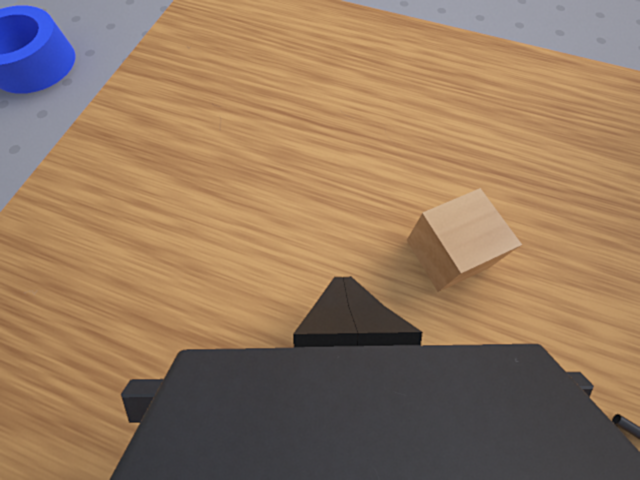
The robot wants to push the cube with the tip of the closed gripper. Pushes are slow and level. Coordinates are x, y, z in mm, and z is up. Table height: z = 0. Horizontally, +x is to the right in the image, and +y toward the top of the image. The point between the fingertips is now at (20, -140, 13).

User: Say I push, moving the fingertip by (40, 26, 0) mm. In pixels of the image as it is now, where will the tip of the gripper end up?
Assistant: (435, 235)

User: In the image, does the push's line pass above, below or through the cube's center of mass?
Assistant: Above it

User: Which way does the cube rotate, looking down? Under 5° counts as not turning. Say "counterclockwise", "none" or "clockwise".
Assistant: clockwise

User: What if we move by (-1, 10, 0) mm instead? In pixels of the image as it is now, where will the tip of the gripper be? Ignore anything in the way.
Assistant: (338, 269)

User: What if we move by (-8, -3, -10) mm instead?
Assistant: (321, 306)

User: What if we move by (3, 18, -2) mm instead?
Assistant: (347, 252)

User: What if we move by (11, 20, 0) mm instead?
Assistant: (366, 248)

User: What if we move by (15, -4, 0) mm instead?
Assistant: (380, 303)
